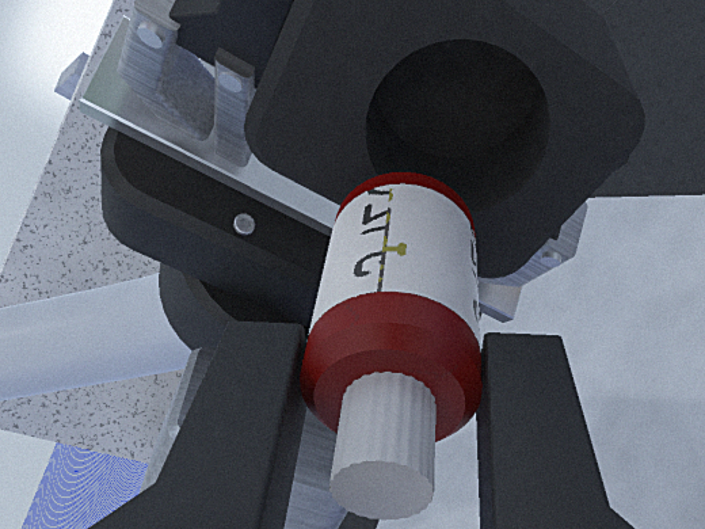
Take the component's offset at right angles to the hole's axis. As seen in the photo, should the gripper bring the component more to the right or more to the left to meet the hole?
It should bring it more to the right.
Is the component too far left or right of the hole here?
left
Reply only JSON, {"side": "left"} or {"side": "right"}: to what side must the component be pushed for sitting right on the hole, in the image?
{"side": "right"}
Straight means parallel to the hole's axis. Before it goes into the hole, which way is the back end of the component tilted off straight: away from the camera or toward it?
The back end is tilted 2.6° toward the camera.
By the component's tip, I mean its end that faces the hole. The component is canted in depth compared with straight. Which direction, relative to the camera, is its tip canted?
Away from the camera
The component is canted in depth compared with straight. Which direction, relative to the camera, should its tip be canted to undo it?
Toward the camera
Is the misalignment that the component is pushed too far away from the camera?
Yes
